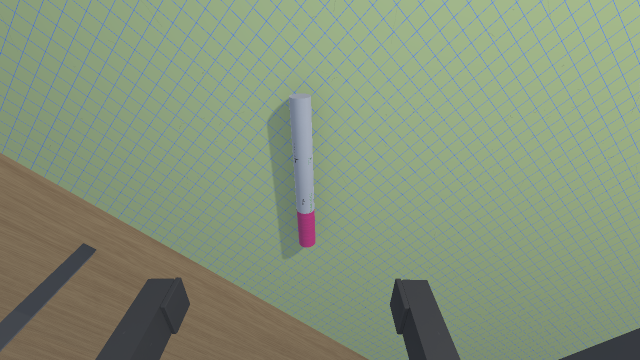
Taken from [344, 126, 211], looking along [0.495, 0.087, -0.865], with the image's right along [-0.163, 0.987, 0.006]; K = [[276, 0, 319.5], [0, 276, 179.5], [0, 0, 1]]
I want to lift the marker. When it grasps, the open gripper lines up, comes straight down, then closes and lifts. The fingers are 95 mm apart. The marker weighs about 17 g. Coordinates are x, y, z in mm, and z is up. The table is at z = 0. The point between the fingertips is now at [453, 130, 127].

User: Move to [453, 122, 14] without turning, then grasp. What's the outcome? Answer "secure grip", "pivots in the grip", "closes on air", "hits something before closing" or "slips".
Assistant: slips

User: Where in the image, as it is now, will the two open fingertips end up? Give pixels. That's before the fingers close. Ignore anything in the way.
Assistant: [233, 170] and [350, 171]

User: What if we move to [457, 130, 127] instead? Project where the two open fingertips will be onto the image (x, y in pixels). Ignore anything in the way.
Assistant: [186, 296] and [389, 296]

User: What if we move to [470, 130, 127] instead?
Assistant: [188, 313] and [382, 313]

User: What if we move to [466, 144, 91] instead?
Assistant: [236, 256] and [394, 257]

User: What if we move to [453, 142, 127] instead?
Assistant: [213, 292] and [417, 293]
